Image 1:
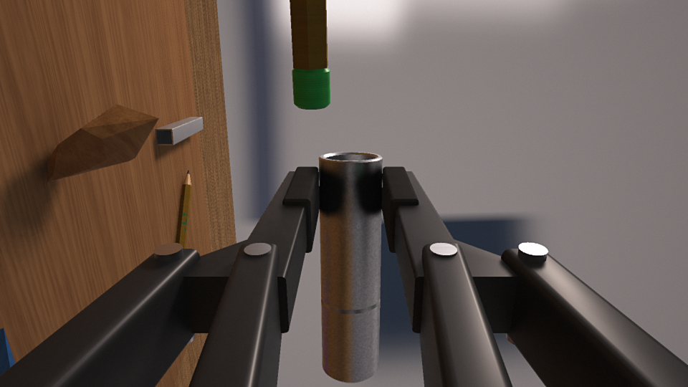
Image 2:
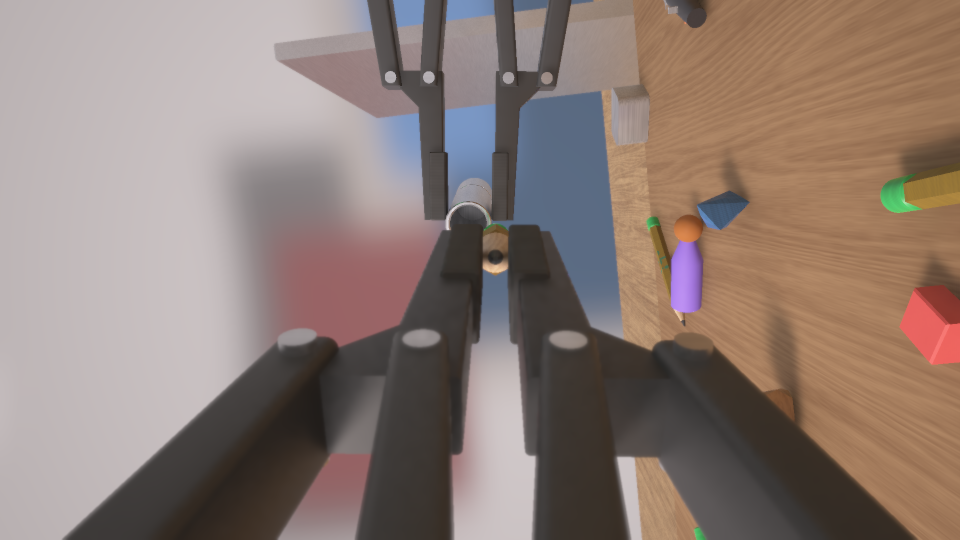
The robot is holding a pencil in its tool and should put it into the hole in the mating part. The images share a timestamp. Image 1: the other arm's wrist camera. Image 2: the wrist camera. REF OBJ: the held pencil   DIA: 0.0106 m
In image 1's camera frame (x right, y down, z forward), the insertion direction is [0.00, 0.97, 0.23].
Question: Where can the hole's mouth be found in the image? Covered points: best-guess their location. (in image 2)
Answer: (468, 224)
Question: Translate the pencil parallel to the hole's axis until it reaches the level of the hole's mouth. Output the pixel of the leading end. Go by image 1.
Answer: (313, 155)
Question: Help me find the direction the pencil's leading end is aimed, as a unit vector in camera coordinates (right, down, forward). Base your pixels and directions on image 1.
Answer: [0.00, 0.91, 0.41]
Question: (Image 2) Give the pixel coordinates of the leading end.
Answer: (495, 237)
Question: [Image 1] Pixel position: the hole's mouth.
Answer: (350, 156)
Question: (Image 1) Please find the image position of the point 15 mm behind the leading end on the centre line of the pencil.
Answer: (310, 52)
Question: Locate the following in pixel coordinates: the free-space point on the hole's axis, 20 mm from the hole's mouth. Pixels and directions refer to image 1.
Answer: (350, 86)
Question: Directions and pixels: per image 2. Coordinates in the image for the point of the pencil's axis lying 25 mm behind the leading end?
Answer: (495, 240)
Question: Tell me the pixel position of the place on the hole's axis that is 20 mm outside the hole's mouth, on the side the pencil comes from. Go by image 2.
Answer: (465, 235)
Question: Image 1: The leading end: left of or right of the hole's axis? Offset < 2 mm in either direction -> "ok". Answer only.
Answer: left
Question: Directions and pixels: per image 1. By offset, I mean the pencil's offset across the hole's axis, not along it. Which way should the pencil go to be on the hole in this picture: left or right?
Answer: right
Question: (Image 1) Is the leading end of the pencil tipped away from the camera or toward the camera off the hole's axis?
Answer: away
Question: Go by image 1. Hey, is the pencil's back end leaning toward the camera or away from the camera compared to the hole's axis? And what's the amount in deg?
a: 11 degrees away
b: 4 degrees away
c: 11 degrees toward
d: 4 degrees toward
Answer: c
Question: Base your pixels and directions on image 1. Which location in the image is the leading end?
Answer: (312, 106)
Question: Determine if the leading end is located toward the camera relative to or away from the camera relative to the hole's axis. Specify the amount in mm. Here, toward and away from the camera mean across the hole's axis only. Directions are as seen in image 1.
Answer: 2.4 mm away
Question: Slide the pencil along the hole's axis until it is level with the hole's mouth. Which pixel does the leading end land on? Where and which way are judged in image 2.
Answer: (495, 229)
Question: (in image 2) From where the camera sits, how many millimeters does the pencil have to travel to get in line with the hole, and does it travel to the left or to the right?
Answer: 11.1 mm, to the left
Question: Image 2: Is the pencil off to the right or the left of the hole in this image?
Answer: The right
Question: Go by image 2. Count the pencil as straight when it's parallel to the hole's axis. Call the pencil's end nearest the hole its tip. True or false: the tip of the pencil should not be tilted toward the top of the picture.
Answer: False
